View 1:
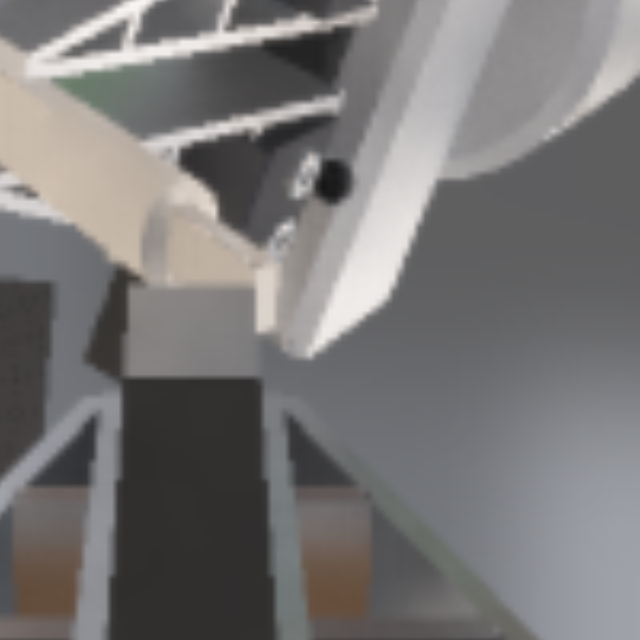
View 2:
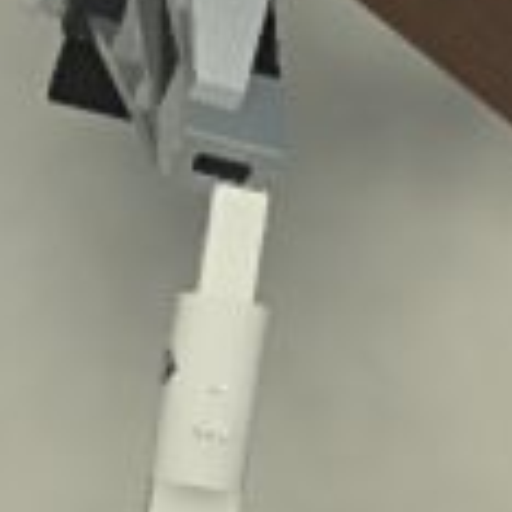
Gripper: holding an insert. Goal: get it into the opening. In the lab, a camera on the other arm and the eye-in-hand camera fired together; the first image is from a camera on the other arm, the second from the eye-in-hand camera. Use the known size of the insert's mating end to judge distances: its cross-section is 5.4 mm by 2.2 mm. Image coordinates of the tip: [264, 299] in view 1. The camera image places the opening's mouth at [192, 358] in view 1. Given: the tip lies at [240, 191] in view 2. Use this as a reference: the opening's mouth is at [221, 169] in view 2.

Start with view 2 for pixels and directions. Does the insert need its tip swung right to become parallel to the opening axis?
No

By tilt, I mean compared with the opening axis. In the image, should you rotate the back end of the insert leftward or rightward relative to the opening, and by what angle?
Rightward, 10.9°

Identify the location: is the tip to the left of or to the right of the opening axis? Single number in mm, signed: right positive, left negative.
+2

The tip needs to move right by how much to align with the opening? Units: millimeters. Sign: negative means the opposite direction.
-2

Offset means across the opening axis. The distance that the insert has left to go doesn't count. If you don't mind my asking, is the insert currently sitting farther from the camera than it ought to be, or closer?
closer

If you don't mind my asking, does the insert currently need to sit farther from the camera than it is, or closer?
farther

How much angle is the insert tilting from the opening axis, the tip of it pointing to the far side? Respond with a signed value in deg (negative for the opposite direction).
-31.2

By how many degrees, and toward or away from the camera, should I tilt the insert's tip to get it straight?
31.2 degrees, away from the camera.
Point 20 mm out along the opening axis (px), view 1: [192, 222]
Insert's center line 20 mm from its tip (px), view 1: [119, 192]
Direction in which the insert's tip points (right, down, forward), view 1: [0.54, 0.24, -0.81]
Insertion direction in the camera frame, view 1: [0.00, 0.27, -0.96]
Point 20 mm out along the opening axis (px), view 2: [226, 317]
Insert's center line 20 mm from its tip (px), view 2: [209, 394]
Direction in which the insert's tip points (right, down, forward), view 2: [0.16, -0.96, 0.21]
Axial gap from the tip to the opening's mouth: 8 mm
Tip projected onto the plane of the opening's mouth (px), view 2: [238, 135]
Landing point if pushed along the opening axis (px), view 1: [269, 358]
